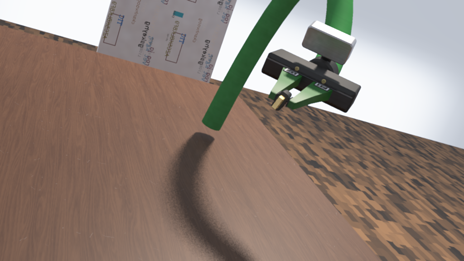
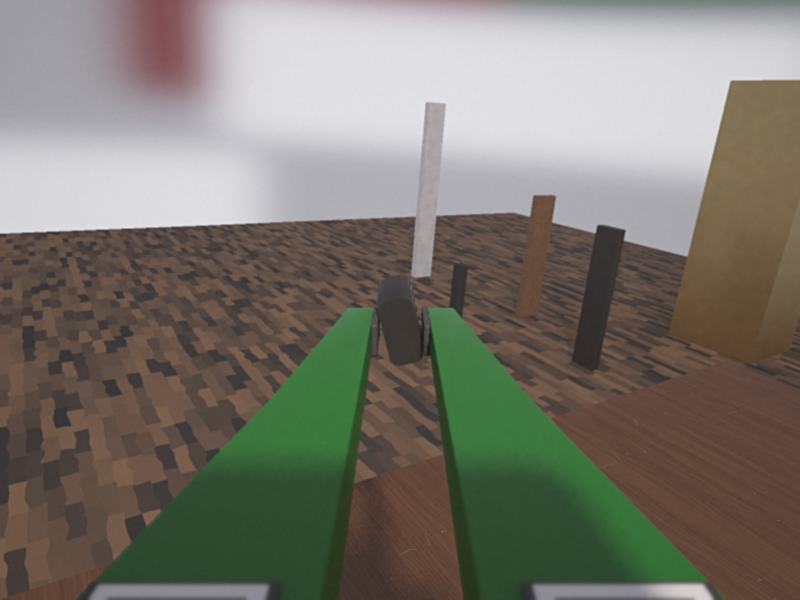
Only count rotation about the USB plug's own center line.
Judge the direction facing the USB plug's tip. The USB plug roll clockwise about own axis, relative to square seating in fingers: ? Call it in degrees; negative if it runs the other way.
13

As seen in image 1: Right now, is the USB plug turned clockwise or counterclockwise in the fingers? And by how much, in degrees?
Clockwise, 13 deg

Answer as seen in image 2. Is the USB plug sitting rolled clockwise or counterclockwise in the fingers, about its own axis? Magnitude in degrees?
Counterclockwise, 13 deg

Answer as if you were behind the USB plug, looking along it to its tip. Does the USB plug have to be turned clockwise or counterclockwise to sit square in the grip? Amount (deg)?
Clockwise, 13 deg
